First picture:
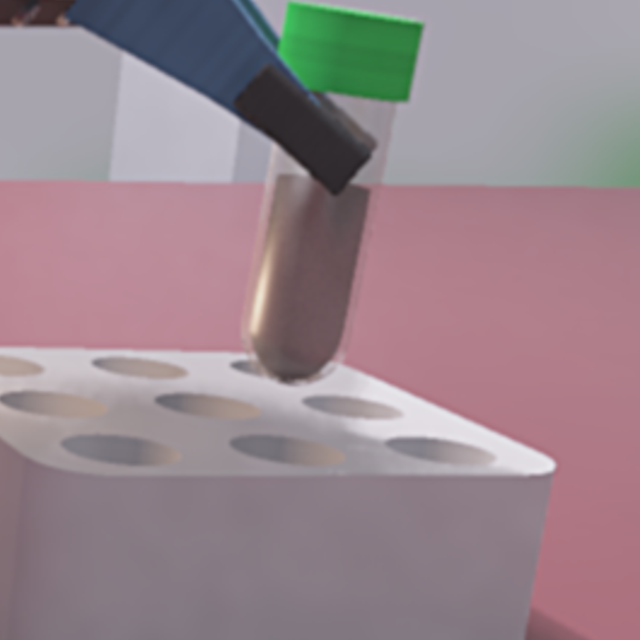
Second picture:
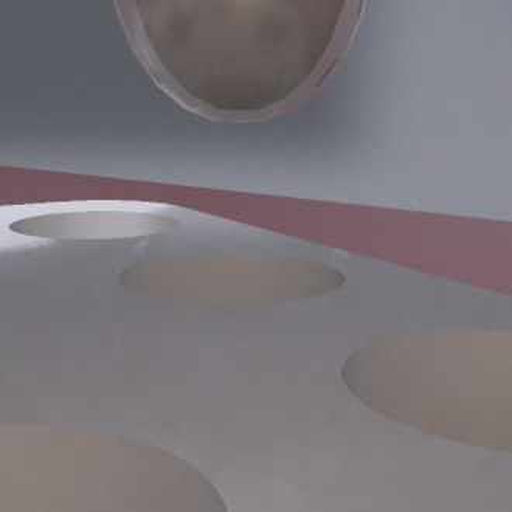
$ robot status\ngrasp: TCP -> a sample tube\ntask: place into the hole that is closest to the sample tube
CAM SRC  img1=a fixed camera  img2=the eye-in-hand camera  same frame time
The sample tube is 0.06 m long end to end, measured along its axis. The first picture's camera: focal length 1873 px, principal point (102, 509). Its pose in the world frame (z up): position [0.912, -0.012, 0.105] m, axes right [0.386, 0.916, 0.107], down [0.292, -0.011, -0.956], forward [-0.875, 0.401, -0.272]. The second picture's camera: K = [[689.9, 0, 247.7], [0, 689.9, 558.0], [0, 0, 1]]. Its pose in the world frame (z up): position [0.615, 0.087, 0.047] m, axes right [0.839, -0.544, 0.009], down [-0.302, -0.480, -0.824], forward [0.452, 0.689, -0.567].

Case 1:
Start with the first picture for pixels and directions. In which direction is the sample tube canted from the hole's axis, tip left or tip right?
left

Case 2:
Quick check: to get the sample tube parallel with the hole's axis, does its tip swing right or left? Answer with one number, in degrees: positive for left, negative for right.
-3

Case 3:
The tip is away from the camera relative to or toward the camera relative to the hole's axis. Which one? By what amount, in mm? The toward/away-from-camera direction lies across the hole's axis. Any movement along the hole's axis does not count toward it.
0 mm

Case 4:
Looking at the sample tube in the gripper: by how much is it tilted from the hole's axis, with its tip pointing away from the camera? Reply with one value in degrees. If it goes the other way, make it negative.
1
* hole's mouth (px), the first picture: (287, 449)
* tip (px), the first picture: (286, 383)
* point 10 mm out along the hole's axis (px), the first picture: (295, 391)
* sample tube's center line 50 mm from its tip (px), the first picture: (343, 75)
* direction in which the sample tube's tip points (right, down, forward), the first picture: [-0.15, 0.95, 0.29]
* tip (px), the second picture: (238, 122)
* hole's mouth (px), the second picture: (231, 274)
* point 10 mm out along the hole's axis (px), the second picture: (231, 139)
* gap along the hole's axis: 11 mm
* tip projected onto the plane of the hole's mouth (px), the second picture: (238, 279)
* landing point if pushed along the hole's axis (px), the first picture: (277, 449)

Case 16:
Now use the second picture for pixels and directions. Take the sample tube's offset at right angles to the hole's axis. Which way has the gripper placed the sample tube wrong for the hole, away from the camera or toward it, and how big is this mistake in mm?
Toward the camera, 2 mm.

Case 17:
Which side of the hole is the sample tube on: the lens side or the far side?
the lens side
